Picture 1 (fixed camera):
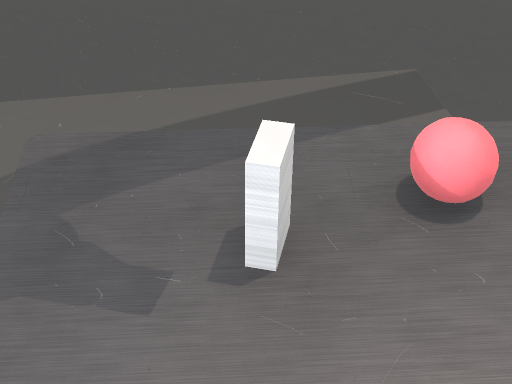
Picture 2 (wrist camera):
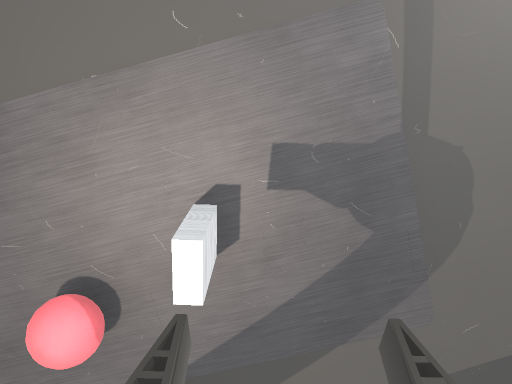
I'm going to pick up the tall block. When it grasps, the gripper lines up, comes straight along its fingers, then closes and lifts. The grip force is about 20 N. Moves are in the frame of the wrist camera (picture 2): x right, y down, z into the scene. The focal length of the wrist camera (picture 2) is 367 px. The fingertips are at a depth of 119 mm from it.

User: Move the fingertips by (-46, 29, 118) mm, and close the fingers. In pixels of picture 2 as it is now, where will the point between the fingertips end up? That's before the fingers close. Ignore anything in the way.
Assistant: (200, 307)

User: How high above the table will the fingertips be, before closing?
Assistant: 40 mm

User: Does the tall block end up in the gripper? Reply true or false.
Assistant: false

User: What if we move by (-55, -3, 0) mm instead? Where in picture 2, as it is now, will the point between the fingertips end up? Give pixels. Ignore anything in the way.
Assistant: (118, 321)

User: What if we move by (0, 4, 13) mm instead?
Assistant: (283, 329)

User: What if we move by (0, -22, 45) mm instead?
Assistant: (277, 243)
